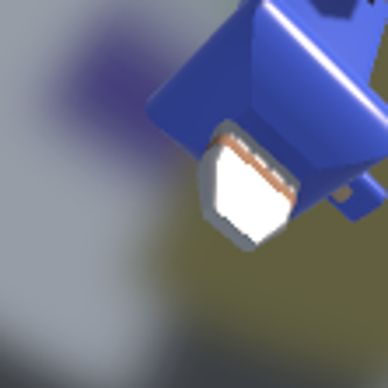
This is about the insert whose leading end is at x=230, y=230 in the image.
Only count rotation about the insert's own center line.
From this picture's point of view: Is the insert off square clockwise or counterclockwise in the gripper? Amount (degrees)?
Clockwise, 12.1°
